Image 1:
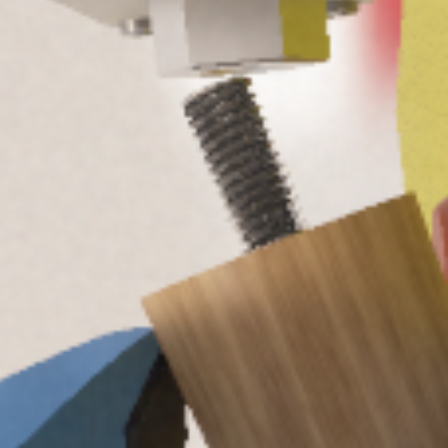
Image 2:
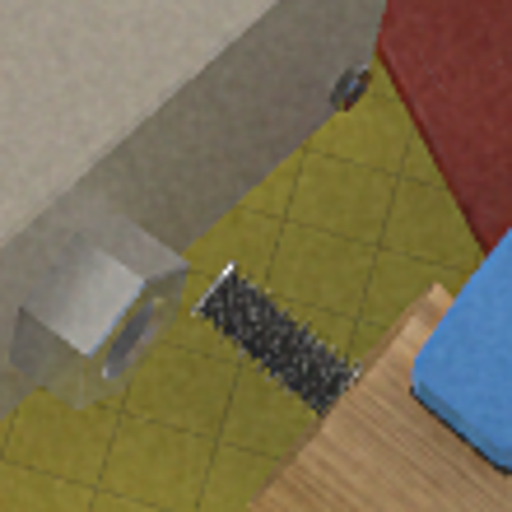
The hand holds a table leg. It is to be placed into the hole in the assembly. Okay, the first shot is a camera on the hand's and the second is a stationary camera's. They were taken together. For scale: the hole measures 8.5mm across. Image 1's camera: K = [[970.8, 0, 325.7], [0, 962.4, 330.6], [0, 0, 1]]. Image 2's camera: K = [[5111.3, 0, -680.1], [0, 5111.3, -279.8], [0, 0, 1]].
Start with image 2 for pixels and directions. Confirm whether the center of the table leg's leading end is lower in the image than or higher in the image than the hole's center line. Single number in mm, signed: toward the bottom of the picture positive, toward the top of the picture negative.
-9.0

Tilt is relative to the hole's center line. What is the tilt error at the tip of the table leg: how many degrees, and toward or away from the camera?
17° toward the camera

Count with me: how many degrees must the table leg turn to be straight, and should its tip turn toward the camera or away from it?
17 degrees, away from the camera.

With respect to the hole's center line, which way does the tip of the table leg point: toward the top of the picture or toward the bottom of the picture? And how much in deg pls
up, 4 degrees

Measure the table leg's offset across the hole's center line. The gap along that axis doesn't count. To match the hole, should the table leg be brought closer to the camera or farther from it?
Closer

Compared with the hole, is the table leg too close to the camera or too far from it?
Too far
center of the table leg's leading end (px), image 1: (214, 90)
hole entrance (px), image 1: (244, 70)
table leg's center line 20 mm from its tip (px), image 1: (287, 270)
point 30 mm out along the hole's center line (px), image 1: (272, 331)
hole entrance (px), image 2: (134, 338)
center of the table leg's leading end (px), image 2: (209, 286)
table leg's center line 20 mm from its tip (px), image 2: (362, 412)
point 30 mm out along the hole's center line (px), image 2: (368, 509)
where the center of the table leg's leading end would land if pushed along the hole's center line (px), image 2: (192, 273)
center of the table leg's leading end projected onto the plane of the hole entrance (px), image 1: (212, 67)

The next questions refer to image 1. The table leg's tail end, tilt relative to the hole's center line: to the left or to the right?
right

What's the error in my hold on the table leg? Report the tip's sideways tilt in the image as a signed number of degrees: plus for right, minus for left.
-16°

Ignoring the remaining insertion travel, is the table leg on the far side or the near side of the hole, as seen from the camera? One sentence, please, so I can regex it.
It is on the near side.

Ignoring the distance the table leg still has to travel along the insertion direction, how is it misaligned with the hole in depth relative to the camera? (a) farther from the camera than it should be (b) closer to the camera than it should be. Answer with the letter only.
b
